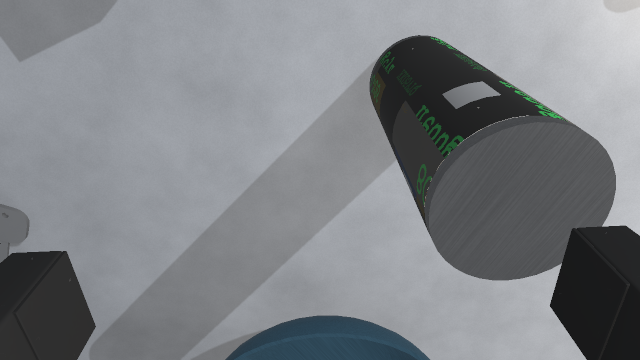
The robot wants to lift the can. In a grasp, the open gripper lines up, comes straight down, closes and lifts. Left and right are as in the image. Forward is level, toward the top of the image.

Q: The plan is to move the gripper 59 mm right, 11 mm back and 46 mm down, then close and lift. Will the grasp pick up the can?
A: Yes

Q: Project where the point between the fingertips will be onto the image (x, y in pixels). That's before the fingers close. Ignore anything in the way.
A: [510, 201]

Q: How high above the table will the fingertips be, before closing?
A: 126 mm

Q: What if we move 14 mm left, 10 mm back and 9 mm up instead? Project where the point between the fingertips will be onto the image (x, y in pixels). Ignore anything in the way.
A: [247, 354]

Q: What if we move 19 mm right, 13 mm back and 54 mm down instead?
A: [375, 194]

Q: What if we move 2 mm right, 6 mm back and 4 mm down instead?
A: [330, 287]

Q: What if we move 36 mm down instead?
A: [317, 188]
